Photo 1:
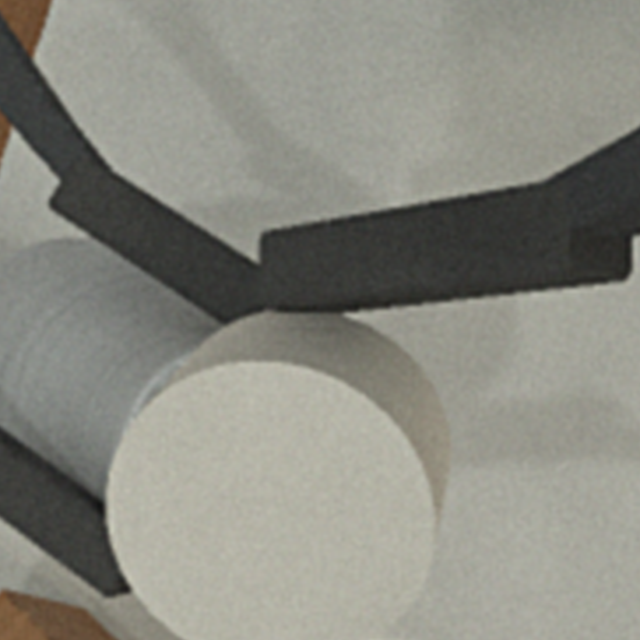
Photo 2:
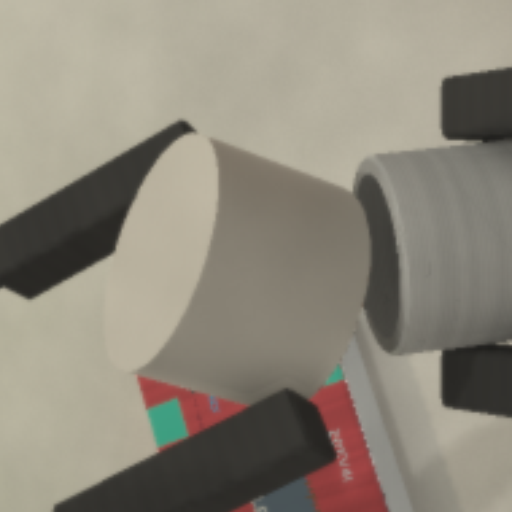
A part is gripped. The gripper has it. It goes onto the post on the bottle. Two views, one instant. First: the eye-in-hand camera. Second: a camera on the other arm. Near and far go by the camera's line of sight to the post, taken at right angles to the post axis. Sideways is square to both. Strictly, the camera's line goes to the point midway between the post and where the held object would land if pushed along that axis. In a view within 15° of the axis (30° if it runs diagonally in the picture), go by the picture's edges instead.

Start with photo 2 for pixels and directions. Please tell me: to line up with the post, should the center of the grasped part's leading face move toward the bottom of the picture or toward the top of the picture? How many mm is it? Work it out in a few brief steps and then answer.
Leading end at [302, 298], post at [376, 255]
Gap along the axis ≈ 9.9 mm
Pushed straight on, it lands at [375, 289]
Its miss has a component of 32.9 px toward the bottom of the picture
Scale that way ≈ 7.63 px/mm
Offset = 32.9 / 7.63 = 4.3 mm
=> 4.3 mm up

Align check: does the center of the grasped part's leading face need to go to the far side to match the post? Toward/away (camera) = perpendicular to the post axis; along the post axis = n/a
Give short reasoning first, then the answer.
Photo 2: leading end at [302, 298], post at [376, 255]
Photo 1: leading end at [300, 449], post at [233, 459]
Let g be the gap along the axis, d the offset away from photo 2's camera, and s the offset downward in photo 2
s ≈ 4.3 mm
In photo 2 it looks 10.2 mm out along the axis: 0.97 g + 0.24 d = 10.2
In photo 1 it looks 5.7 mm out along the axis: 0.33 g + 0.94 d + 0.02 s = 5.7
Solving: g = 9.9 mm, d = 2.5 mm
=> no

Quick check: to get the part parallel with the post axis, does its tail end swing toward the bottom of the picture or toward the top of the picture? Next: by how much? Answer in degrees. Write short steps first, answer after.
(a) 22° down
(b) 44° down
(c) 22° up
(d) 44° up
Leading end at [302, 298]
20 mm back along its center line: [167, 254]
If it were straight, that would be at [151, 316]
The difference has a component of 59.5 px toward the top of the picture
At about 7.89 px/mm, that's 59.5 / 7.89 = 7.5 mm
Its tail end leans asin(7.5 / 20) = 22° that way, so its leading end points toward the bottom of the picture
=> a

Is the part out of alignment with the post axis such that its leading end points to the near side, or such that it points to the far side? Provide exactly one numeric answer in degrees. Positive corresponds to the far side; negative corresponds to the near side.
20
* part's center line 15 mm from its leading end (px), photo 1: [276, 496]
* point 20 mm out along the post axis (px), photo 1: [292, 490]
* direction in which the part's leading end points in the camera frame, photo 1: [0.34, -0.31, 0.89]
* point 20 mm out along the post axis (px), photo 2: [224, 273]
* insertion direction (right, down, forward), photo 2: [0.99, -0.11, 0.11]
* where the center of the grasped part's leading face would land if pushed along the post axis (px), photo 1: [271, 436]
